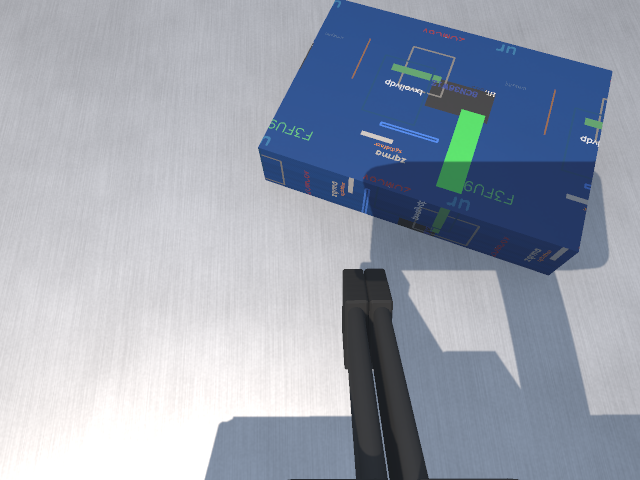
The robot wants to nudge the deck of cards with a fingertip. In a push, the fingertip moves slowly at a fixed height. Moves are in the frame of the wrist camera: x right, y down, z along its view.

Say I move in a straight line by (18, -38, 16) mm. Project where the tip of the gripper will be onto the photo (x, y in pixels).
(416, 169)

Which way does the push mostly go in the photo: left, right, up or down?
up

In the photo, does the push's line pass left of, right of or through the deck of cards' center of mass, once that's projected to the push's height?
Through it

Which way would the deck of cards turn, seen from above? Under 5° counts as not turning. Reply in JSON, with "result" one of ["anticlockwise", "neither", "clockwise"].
{"result": "neither"}

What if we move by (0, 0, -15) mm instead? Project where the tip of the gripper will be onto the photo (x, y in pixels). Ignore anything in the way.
(368, 308)

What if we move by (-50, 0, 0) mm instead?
(174, 299)

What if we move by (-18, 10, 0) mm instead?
(296, 338)

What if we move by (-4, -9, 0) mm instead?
(348, 267)

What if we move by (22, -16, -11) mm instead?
(458, 241)
